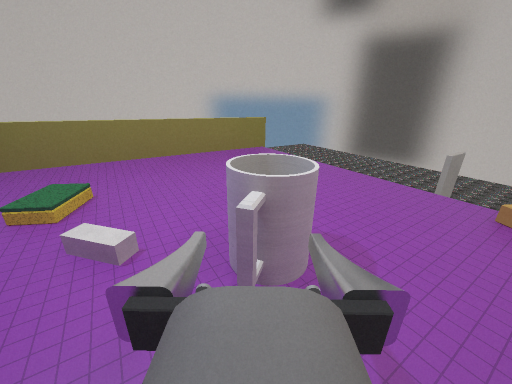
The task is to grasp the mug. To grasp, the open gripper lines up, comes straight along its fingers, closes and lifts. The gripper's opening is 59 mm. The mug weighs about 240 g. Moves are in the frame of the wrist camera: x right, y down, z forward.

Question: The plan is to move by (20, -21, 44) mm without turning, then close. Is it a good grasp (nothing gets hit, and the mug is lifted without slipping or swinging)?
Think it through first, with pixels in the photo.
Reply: Open fingertips: (245, 200) and (321, 201)
Their height above the table: 78 mm
Way in: a finger hits the mug at (242, 223).
Answer: No.

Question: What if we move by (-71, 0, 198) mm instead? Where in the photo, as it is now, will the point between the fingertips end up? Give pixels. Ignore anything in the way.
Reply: (207, 210)

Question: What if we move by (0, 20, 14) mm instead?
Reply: (257, 266)

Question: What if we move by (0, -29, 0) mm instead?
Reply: (257, 189)

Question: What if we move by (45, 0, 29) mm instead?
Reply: (321, 231)

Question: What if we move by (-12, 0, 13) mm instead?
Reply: (238, 235)

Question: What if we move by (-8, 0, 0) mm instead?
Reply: (243, 240)

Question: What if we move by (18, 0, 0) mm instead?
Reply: (289, 240)

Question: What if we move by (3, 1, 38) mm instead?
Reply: (260, 230)
